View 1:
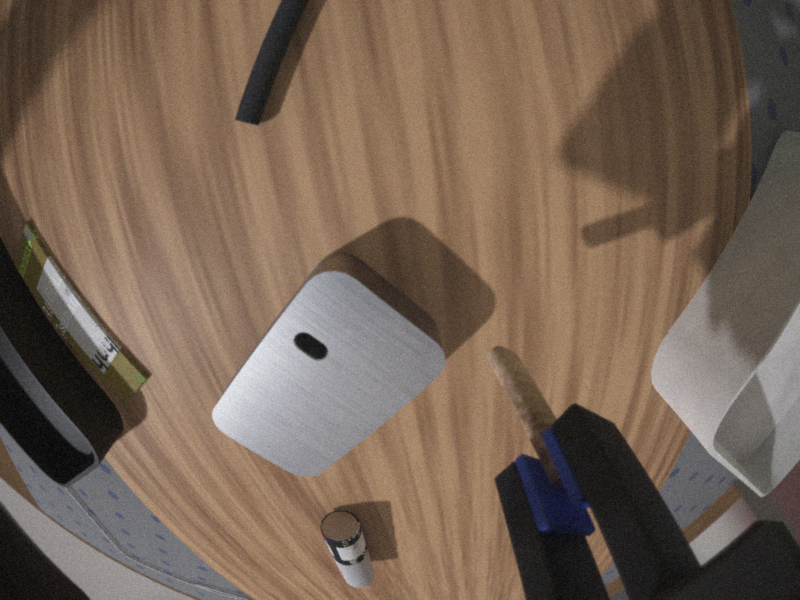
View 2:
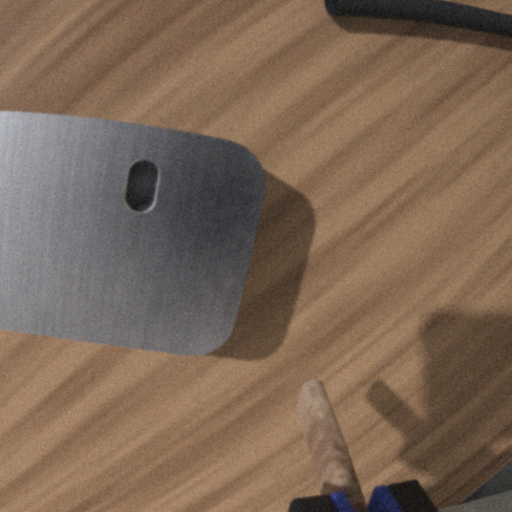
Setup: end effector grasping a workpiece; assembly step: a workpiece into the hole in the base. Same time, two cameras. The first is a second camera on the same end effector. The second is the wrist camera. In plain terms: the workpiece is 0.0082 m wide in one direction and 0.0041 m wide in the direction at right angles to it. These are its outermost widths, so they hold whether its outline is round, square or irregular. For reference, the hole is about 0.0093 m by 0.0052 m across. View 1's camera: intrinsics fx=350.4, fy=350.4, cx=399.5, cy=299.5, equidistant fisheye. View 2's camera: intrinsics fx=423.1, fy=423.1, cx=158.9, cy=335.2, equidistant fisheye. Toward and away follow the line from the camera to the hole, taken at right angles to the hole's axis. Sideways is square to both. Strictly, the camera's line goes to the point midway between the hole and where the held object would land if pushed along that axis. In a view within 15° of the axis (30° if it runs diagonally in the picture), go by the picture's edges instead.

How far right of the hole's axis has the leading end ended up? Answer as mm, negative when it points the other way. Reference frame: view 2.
7.0
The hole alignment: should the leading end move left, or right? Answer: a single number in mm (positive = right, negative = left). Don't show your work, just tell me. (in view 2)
-7.0
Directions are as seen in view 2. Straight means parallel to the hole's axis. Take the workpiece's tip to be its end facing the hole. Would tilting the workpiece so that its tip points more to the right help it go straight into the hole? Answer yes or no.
no
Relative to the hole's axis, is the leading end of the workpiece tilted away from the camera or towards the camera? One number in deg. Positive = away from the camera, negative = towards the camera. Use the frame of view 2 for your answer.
-8
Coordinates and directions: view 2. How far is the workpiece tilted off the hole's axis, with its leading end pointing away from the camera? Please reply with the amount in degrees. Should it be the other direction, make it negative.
-8
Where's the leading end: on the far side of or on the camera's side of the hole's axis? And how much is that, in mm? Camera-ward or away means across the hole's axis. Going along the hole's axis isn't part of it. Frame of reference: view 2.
43.9 mm to the far side
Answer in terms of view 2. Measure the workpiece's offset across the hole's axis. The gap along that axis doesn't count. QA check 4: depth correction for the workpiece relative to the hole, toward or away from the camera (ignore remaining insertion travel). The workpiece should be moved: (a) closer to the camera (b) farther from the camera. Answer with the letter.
a
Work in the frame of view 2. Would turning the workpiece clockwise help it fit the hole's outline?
Yes.
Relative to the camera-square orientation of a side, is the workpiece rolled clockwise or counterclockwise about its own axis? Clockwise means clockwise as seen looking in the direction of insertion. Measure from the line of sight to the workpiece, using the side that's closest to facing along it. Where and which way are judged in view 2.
Clockwise
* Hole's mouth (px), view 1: (311, 346)
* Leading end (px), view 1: (502, 356)
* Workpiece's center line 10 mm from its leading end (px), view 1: (522, 390)
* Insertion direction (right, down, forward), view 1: [-0.03, -0.41, 0.91]
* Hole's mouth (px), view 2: (141, 186)
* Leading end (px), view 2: (310, 396)
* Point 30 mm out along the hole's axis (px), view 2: (138, 204)
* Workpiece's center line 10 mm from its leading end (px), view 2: (324, 439)
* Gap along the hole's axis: 16.0 mm
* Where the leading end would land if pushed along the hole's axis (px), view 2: (284, 356)
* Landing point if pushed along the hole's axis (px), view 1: (484, 321)
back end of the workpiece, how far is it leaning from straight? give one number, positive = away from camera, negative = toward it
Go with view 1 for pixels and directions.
+9°
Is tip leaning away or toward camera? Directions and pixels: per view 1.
toward
